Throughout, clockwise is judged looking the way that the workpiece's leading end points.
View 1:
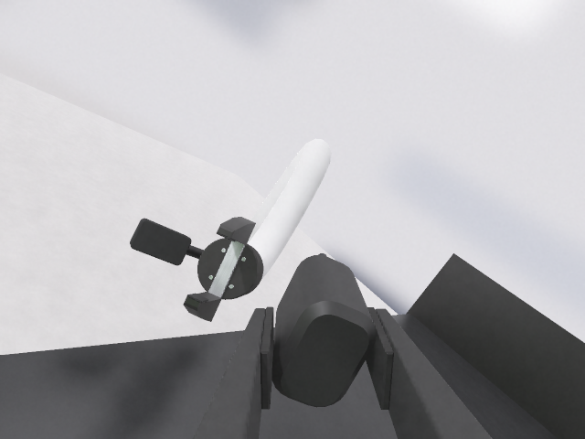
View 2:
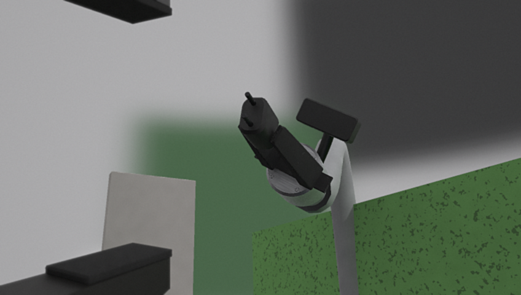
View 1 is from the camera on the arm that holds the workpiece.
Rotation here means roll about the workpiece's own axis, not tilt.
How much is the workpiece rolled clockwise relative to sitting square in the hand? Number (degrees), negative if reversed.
25

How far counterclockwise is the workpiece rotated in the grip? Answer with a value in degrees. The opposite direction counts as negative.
-25
